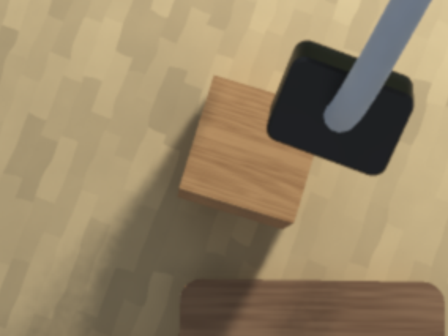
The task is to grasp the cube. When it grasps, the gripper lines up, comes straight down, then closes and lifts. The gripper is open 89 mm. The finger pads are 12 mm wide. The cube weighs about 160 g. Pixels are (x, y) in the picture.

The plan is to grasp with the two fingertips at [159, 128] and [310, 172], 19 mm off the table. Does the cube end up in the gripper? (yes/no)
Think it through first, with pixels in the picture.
Way in: clear.
The fingers overlap it by 45 mm from their tips.
Width at the pads: 63 mm
Once gripped, the pads press on it head-on.
Weight: about 160 g
Center of mass: [249, 155], 2 mm horizontally from the middle of where it's gripped
The pads can hold that.
Answer: yes
